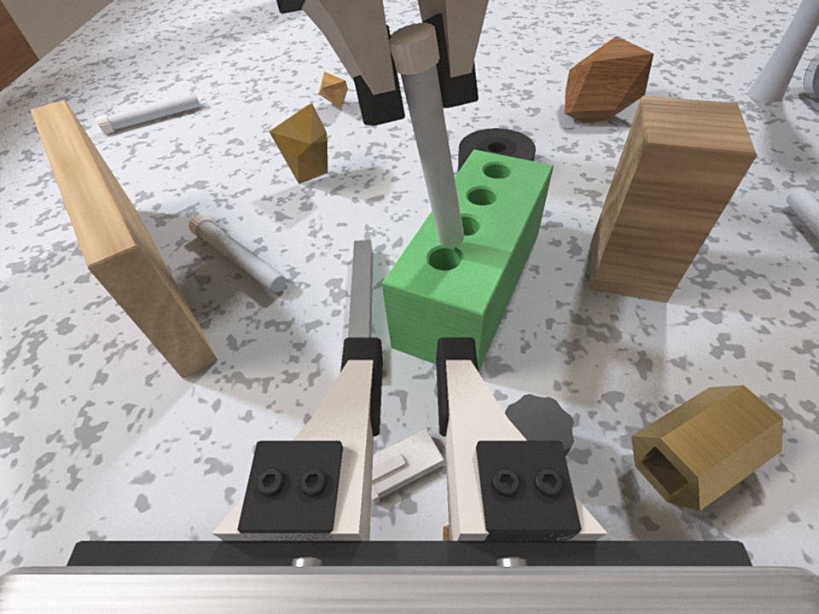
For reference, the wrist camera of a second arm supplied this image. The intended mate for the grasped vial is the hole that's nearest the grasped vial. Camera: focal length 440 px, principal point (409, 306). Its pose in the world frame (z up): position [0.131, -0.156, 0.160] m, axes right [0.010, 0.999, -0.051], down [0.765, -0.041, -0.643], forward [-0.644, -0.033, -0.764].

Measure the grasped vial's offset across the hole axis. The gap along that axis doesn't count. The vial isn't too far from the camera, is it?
Yes, it is.

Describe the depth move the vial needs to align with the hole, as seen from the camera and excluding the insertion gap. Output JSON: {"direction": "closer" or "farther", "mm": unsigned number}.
{"direction": "closer", "mm": 4.9}

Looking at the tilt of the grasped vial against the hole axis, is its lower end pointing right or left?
Right

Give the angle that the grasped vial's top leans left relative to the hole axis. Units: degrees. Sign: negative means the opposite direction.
9

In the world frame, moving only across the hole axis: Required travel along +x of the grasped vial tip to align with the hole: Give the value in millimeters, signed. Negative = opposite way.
4.7

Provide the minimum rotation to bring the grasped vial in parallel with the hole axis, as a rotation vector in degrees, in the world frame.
[-10, -3, 0]

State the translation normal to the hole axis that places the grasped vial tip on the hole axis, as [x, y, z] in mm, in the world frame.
[4.7, -2.8, 0.0]

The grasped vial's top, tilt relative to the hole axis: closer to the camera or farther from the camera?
Closer

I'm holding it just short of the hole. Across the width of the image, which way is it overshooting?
To the right.

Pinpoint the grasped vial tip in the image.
(451, 239)

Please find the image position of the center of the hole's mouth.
(445, 257)

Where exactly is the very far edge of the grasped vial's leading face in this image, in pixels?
(451, 231)

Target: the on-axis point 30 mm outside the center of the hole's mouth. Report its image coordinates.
(446, 189)

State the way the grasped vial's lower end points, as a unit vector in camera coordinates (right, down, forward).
[0.22, 0.59, 0.78]

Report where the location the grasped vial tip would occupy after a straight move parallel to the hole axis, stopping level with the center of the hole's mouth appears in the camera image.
(451, 248)

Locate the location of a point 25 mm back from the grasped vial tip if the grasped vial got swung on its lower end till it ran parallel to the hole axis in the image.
(453, 182)

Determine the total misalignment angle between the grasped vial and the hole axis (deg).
10
